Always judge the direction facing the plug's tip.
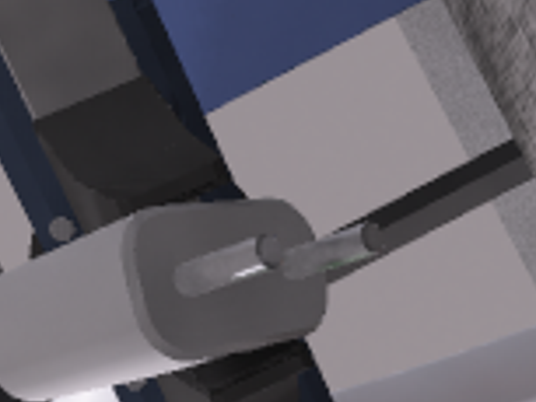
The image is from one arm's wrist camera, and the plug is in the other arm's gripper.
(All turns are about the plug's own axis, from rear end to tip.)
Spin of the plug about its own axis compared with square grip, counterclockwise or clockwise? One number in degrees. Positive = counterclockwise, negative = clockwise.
-15
